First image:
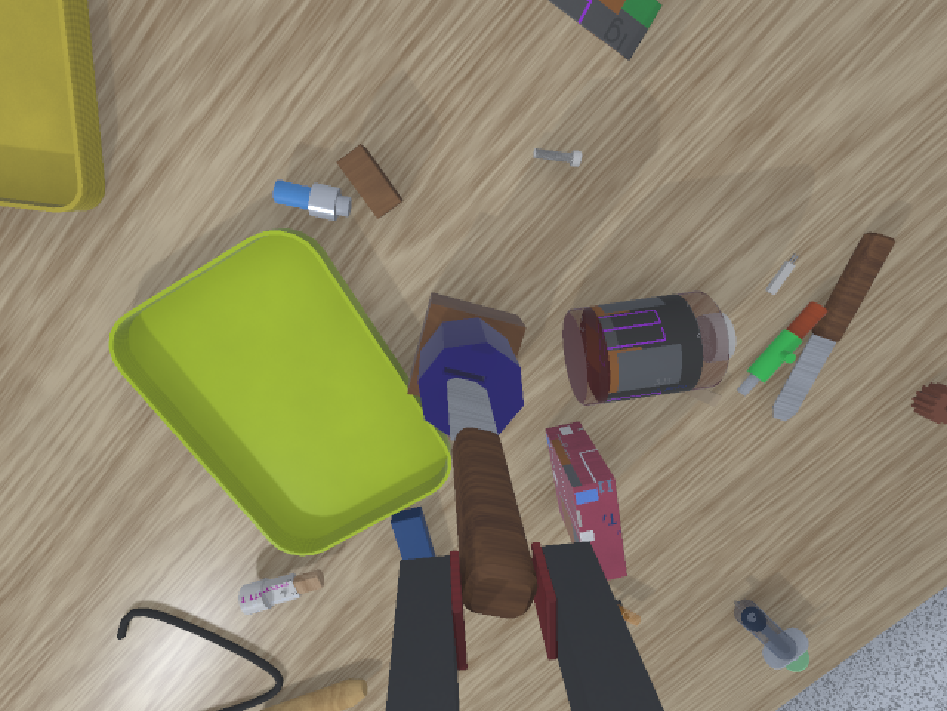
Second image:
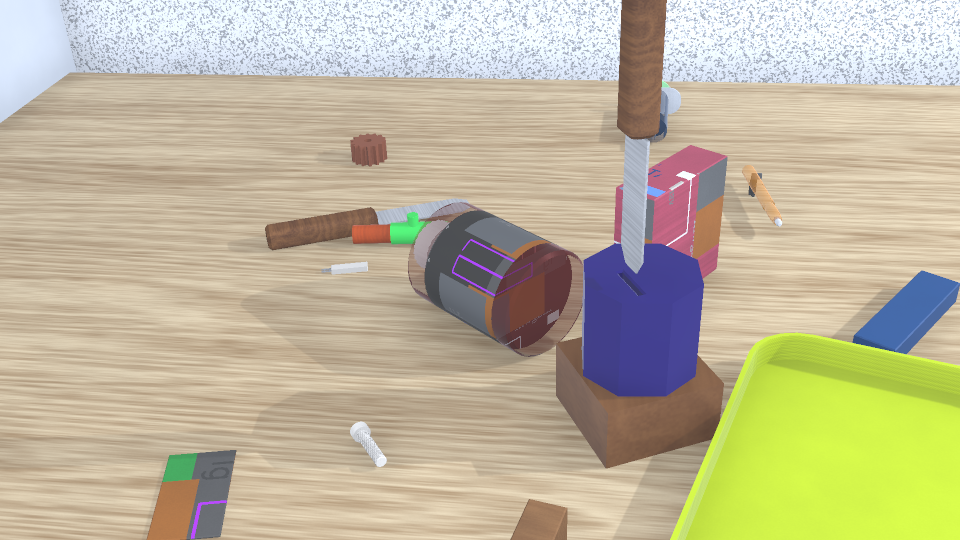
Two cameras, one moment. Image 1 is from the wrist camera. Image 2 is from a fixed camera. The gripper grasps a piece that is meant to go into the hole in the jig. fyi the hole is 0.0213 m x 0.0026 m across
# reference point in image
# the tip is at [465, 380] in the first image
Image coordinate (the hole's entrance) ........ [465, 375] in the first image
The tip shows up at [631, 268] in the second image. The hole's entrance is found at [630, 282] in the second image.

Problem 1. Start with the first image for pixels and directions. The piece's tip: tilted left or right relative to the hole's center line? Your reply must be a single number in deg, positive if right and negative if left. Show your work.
Tip at [465, 380]
50 mm back along its center line: [473, 424]
If it were straight, that would be at [472, 424]
The difference has a component of 0.1 px right
At about 2.44 px/mm, that's 0.1 / 2.44 = 0.0 mm
Its back end leans asin(0.0 / 50) = 0° that way
So: 0
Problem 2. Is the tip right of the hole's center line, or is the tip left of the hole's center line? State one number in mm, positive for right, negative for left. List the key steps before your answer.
Tip at [465, 380], hole at [465, 375]
Gap along the axis ≈ 7.7 mm
Pushed straight in, it lands at [465, 374]
Its miss has a component of 0.1 px right
Scale that way ≈ 1.92 px/mm
Offset = 0.1 / 1.92 = 0.1 mm
So: 0.1
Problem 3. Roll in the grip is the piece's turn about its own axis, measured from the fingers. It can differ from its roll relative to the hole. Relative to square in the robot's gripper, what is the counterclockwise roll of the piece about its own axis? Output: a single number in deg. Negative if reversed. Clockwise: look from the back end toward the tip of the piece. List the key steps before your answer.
Across its tip, its midline runs from [455, 377] to [475, 382]
Square in the fingers, that would run from [455, 381] to [476, 379]
So it's rolled about 19° clockwise
So: -19
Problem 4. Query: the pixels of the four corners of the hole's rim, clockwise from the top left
[445, 368], [485, 377], [483, 381], [444, 372]
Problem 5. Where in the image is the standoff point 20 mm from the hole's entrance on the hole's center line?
[467, 389]
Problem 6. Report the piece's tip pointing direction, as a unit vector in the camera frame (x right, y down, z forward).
[-0.07, -0.32, 0.95]
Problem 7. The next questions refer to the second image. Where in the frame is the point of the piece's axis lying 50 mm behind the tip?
[635, 168]
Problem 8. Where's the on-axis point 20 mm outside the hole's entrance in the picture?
[632, 244]
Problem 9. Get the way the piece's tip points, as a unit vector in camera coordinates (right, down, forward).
[0.03, 0.86, 0.51]
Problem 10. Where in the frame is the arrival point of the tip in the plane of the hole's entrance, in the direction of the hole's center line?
[630, 282]
